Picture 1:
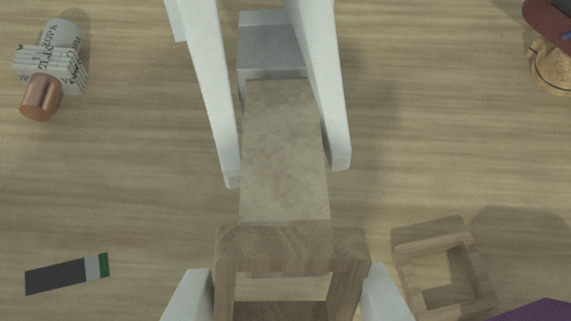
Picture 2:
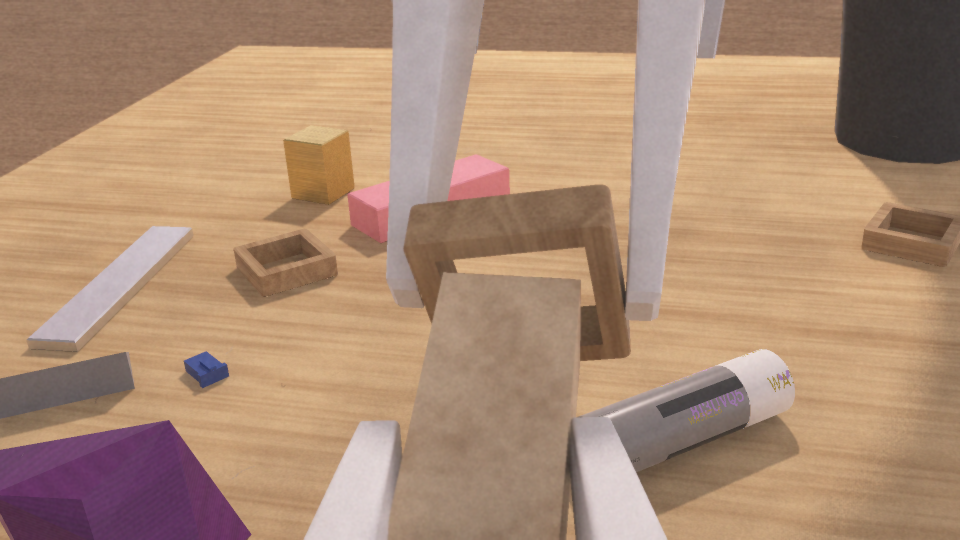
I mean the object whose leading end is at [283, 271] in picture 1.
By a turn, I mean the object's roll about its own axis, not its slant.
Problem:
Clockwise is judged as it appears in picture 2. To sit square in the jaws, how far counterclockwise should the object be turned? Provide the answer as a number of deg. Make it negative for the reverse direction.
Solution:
-8
